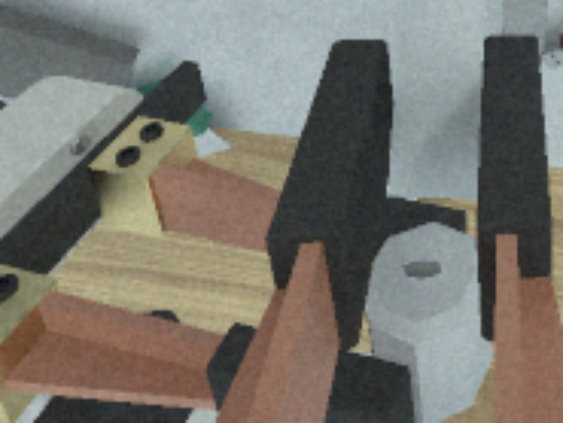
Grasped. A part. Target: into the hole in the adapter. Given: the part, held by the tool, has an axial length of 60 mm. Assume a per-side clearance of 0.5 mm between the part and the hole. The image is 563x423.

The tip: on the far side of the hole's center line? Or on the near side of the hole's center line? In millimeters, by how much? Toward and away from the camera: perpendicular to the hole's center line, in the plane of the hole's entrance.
near side, 0.9 mm

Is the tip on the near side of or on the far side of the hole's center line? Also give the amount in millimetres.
near side, 0.9 mm

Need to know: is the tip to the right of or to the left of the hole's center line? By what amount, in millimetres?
right, 3.5 mm

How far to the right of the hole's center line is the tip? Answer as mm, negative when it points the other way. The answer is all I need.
3.5

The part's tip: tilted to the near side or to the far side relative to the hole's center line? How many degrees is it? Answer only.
far side, 4°

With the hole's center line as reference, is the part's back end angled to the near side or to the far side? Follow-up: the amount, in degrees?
near side, 4°

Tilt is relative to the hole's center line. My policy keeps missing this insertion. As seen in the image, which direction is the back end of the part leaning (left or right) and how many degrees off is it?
Right, 5 degrees

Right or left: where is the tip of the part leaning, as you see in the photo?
left
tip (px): [434, 198]
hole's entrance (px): [421, 268]
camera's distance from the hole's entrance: 16.3 cm
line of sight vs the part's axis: 37°

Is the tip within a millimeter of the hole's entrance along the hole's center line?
no
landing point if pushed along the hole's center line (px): [440, 269]
